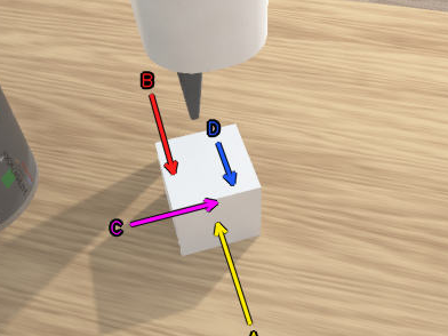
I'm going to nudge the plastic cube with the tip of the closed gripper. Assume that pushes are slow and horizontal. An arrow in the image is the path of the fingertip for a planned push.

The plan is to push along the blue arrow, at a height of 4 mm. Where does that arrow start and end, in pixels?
From [218, 143] to [232, 183]

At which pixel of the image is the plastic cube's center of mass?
[209, 189]

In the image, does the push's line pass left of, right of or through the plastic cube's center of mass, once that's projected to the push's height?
Right of it

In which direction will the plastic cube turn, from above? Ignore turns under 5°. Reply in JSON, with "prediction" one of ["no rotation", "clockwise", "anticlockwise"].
{"prediction": "clockwise"}
